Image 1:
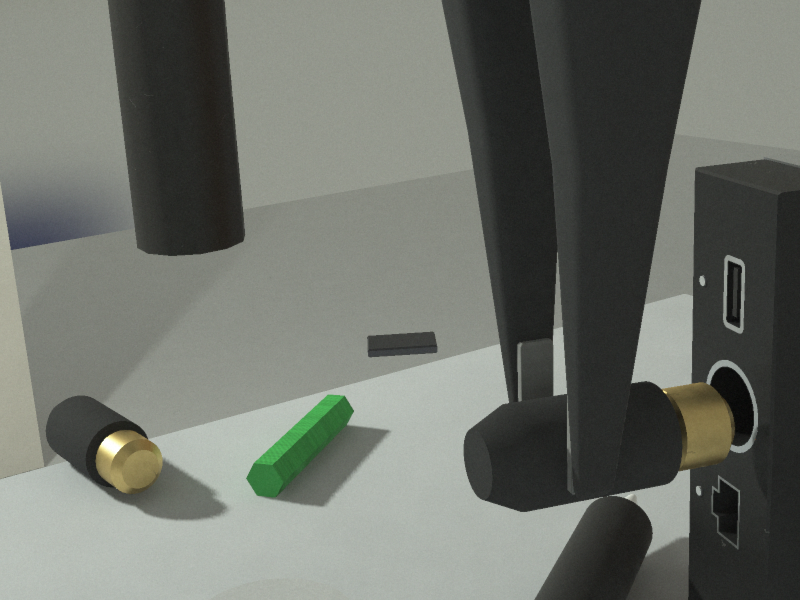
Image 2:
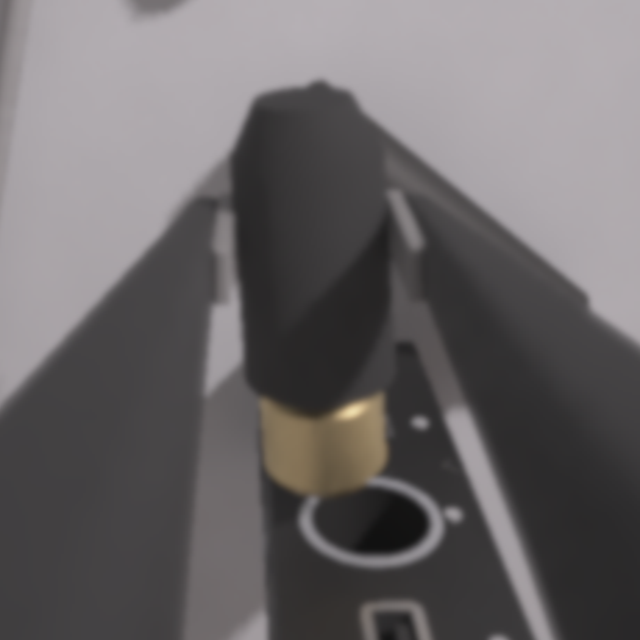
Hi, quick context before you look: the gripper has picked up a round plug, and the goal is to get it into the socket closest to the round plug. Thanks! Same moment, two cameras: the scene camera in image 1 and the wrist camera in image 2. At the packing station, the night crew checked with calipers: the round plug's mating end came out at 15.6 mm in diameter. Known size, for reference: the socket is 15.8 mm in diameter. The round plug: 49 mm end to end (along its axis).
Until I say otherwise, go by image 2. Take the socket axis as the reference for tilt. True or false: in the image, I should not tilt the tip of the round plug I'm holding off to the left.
False
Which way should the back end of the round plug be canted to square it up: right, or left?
It should be canted right.
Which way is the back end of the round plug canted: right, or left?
It's canted left.
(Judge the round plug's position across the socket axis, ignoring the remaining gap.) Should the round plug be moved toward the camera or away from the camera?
away from the camera
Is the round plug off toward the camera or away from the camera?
toward the camera
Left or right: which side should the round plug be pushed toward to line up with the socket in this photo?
right
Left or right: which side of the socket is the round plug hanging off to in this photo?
left
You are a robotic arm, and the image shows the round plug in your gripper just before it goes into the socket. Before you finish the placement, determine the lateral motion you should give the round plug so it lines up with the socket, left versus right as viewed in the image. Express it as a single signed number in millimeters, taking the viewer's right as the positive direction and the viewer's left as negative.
+5.8 mm
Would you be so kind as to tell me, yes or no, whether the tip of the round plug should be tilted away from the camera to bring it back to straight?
No
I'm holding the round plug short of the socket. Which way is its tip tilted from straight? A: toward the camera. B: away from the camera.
B
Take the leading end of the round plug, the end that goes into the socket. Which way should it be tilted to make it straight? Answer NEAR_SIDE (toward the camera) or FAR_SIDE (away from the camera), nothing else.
NEAR_SIDE
